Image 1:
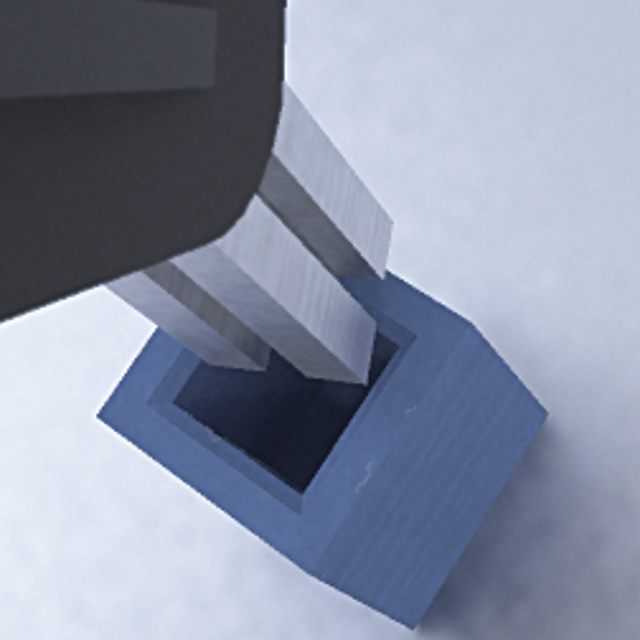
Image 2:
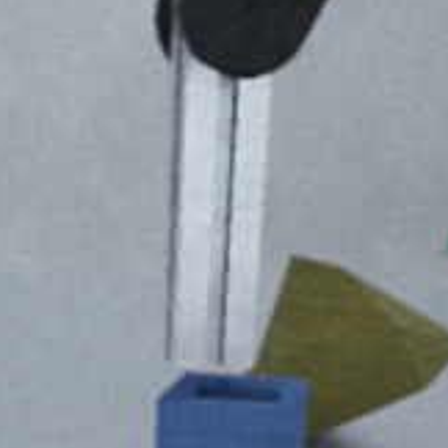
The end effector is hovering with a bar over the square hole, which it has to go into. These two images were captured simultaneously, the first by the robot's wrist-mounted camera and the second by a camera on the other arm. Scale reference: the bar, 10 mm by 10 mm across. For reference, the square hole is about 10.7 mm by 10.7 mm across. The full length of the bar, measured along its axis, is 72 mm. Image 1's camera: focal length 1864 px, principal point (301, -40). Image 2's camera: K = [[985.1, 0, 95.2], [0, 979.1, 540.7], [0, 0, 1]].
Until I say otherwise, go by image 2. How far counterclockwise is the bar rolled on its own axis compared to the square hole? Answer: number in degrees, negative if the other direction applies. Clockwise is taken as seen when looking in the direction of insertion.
+25
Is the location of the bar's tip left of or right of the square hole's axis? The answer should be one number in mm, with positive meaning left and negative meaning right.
+4
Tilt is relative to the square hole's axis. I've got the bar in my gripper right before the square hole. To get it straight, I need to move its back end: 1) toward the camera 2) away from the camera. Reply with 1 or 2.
1
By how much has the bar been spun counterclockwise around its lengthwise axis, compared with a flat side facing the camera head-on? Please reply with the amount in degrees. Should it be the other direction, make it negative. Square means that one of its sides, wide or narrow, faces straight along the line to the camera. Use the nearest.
+14
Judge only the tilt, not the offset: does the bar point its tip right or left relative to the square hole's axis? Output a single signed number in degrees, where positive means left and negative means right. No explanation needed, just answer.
0
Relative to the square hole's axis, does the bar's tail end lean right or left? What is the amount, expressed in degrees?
0°
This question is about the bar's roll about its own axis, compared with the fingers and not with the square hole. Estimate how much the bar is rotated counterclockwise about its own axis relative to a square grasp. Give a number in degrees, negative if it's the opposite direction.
0
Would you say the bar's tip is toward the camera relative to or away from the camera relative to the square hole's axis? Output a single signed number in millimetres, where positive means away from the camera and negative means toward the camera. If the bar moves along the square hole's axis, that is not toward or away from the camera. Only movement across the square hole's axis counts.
+1
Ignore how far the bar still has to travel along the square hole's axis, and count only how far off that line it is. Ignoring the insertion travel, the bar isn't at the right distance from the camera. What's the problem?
It's too far from the camera.
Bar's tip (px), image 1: (301, 293)
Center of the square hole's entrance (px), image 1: (279, 370)
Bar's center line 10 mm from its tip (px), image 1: (252, 244)
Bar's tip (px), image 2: (204, 361)
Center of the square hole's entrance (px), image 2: (236, 388)
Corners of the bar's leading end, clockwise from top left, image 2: (160, 355), (231, 355), (251, 367), (175, 367)
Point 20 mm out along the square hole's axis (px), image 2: (245, 234)
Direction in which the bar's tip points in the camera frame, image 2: [-0.01, 0.94, 0.34]
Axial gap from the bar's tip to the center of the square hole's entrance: 3 mm
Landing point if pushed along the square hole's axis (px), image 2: (203, 386)
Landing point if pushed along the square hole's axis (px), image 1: (319, 309)
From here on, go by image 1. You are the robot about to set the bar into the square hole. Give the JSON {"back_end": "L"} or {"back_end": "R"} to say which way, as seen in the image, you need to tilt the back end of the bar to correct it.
{"back_end": "L"}
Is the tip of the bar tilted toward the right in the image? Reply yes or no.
no
